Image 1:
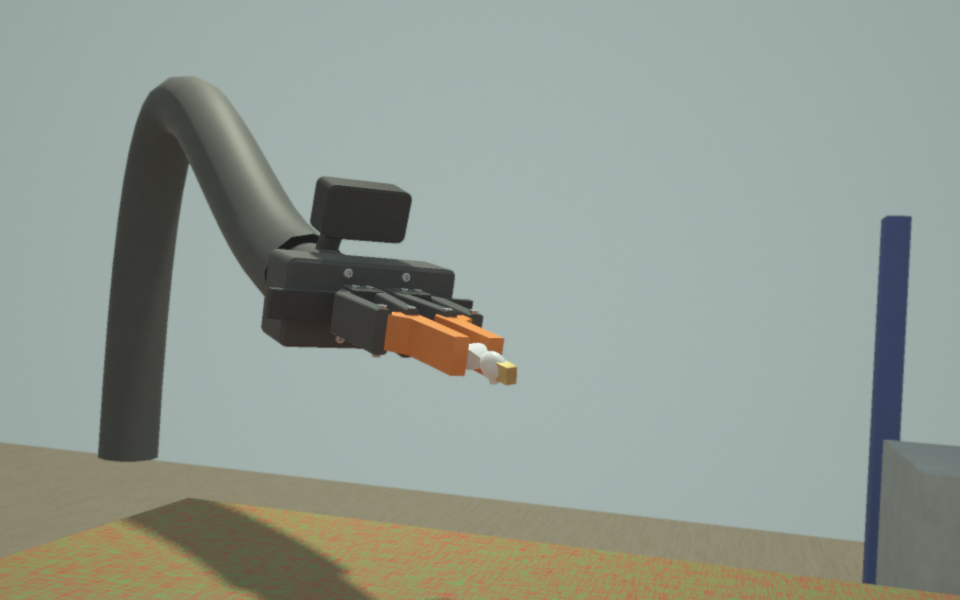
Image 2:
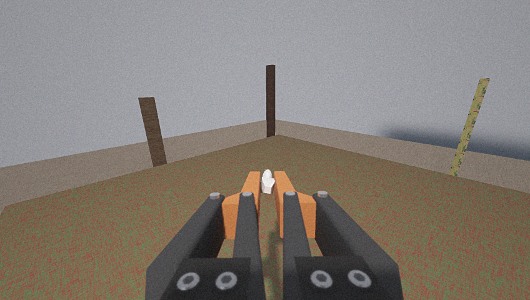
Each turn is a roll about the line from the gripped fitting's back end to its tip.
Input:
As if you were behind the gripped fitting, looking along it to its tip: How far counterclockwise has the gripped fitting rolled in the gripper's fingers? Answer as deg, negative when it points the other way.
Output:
-9

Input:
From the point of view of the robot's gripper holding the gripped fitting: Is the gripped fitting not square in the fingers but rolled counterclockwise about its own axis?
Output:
no
